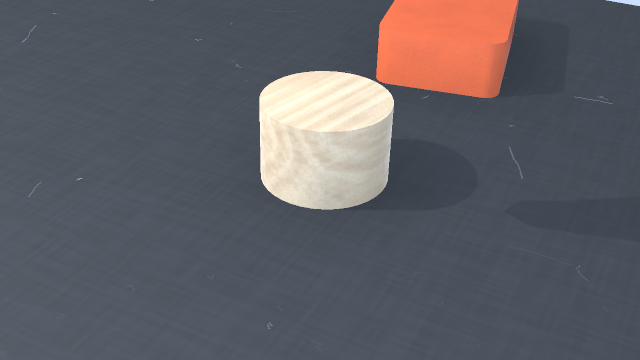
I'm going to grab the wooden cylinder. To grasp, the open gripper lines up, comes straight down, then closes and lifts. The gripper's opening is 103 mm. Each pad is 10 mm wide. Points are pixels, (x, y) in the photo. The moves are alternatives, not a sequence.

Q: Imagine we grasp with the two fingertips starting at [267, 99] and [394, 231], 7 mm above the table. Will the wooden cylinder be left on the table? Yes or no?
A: No

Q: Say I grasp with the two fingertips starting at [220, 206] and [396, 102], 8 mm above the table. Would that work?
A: Yes

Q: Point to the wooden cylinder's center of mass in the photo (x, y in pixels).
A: [325, 137]
